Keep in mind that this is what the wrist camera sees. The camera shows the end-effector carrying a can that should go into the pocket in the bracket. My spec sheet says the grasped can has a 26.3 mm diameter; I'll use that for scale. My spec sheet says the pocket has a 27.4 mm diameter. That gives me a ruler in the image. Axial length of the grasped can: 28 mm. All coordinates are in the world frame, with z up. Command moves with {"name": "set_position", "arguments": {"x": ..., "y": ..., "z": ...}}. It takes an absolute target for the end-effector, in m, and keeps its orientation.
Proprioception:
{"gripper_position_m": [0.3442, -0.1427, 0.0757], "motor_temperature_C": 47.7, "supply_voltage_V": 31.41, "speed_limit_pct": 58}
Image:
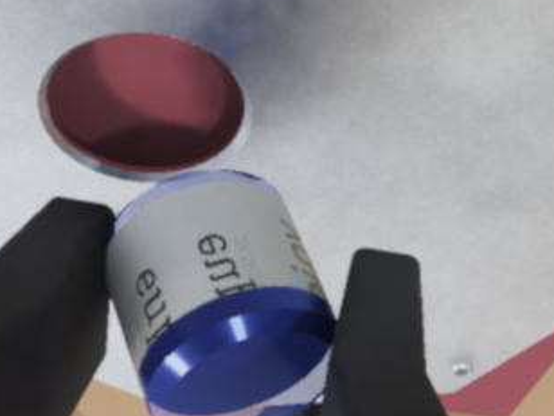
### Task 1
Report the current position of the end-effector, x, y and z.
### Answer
[0.3442, -0.1427, 0.0757]

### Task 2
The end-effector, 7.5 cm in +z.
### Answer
{"name": "set_position", "arguments": {"x": 0.3442, "y": -0.1427, "z": 0.1507}}
